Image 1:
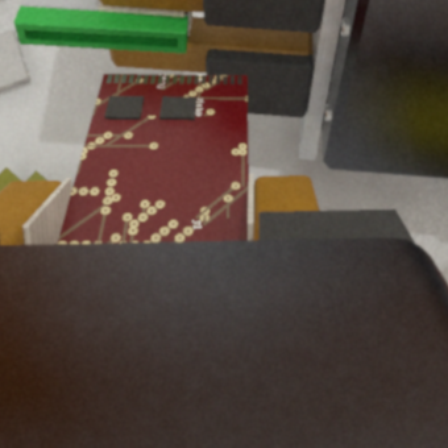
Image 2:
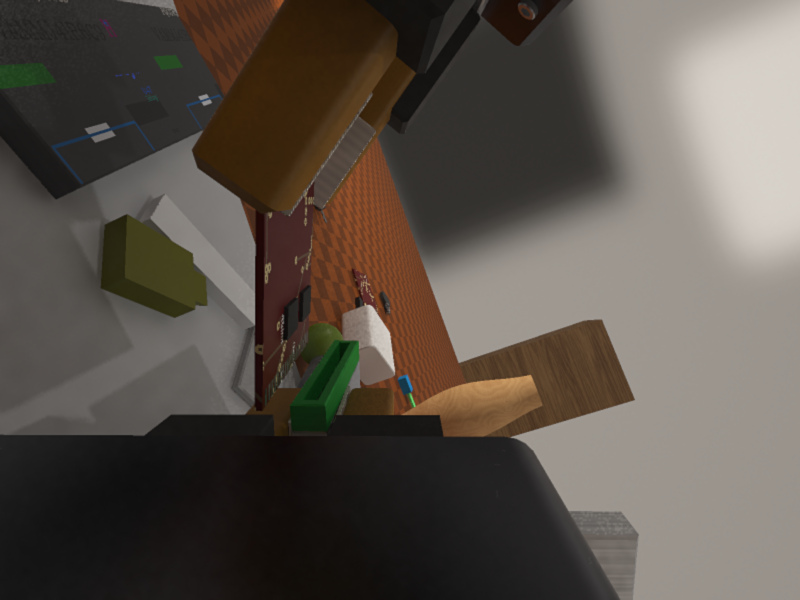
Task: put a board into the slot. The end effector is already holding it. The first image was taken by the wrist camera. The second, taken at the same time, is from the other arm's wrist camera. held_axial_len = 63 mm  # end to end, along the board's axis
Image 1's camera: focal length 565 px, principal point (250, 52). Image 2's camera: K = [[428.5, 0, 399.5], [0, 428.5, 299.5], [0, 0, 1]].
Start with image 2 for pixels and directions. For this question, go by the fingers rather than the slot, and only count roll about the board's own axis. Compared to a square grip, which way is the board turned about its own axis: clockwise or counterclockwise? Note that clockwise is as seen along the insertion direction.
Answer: clockwise
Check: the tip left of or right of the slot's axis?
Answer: left
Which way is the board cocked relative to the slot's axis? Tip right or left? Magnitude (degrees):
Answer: 5.3° left
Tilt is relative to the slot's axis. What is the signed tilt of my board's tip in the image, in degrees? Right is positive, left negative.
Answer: -5.3°
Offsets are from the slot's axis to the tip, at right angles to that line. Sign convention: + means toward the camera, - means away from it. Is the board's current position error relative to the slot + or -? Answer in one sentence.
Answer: The error is +.
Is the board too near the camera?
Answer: Yes
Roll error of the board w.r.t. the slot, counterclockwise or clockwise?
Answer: counterclockwise
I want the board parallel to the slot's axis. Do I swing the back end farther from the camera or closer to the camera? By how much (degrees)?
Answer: 1.4° farther
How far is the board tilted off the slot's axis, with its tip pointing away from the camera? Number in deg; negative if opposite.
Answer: +1.4
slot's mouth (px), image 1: (102, 39)
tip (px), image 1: (176, 76)
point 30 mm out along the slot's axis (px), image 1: (80, 124)
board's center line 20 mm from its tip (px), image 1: (169, 129)
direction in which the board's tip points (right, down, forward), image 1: [-0.01, -0.64, 0.76]
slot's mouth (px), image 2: (330, 366)
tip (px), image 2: (286, 370)
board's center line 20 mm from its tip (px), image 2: (288, 289)
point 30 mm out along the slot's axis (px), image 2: (325, 264)
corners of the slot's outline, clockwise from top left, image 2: (339, 342), (350, 342), (318, 400), (302, 399)
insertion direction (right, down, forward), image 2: [0.01, 0.97, 0.24]
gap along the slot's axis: 7.6 mm
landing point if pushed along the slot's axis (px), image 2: (288, 399)
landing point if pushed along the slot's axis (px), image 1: (178, 56)
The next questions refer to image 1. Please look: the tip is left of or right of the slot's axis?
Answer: right
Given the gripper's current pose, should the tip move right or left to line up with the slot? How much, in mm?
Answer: 21.9 mm left
